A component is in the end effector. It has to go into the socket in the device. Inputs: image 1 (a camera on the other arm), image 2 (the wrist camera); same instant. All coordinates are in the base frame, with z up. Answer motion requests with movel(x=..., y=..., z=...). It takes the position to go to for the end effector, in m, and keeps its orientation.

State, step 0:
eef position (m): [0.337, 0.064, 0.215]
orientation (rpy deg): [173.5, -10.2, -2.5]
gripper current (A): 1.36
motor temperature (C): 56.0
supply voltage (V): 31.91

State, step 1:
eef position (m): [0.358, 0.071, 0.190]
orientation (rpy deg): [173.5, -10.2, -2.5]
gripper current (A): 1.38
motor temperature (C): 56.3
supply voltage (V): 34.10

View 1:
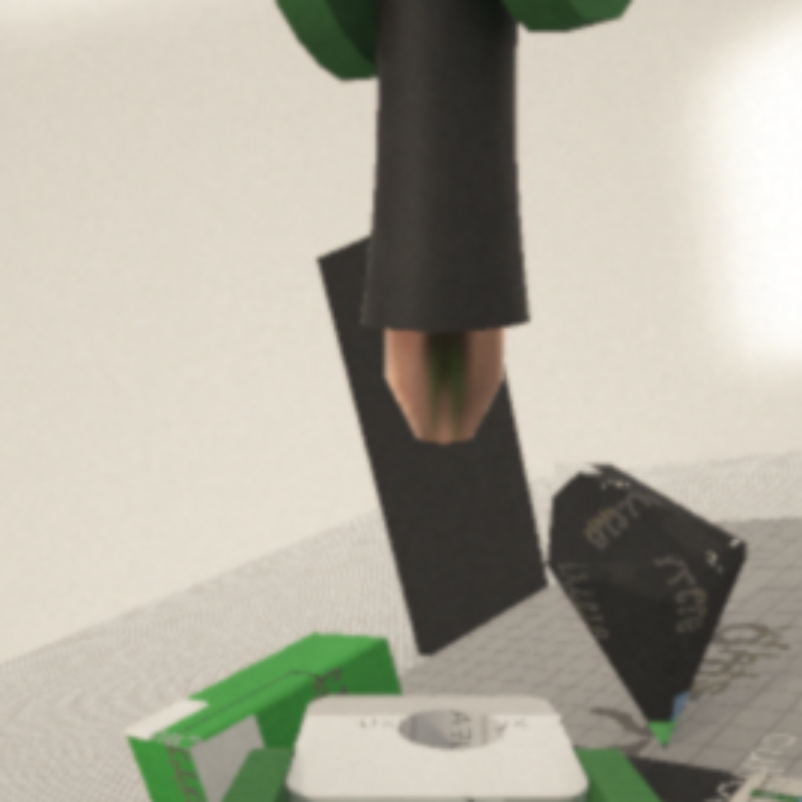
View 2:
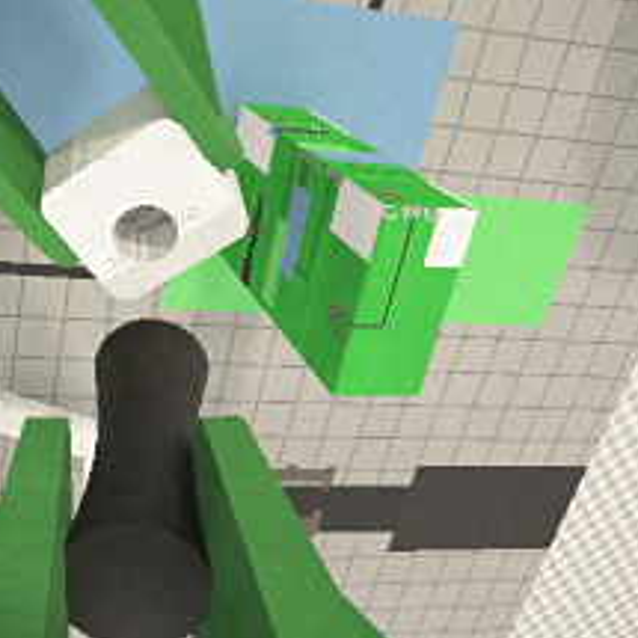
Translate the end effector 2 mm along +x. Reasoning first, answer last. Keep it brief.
Now at [0.358, 0.071, 0.190]
Move by [0.002, 0.000, 0.000]
x: 0.358 + 0.002 = 0.360
y: 0.071 + 0.000 = 0.071
z: 0.190 + 0.000 = 0.190
=> movel(x=0.360, y=0.071, z=0.190)
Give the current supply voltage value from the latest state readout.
34.10 V
